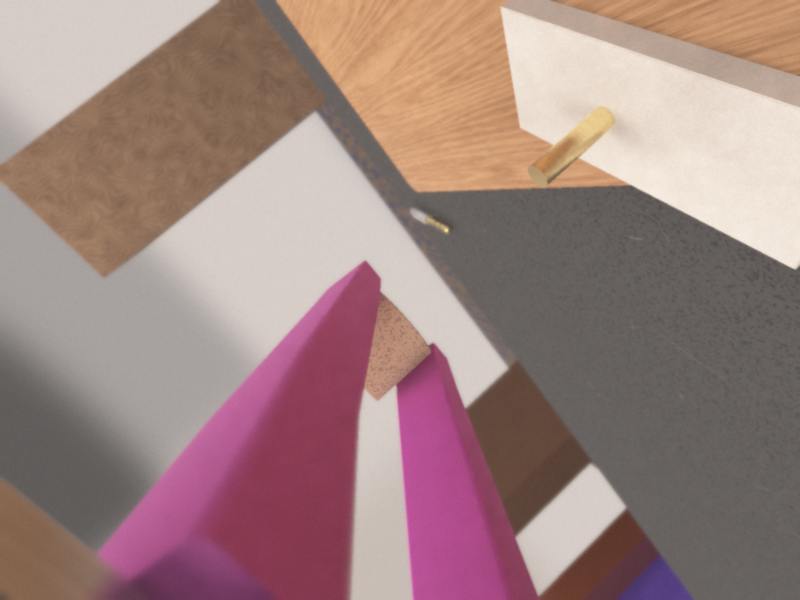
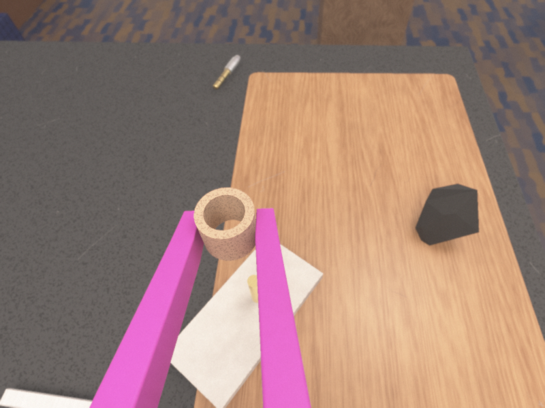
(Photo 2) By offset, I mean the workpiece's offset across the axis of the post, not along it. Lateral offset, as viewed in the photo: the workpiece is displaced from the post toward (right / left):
Left
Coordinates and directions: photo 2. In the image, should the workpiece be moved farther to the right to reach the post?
Yes
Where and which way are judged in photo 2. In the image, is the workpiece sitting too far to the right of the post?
No
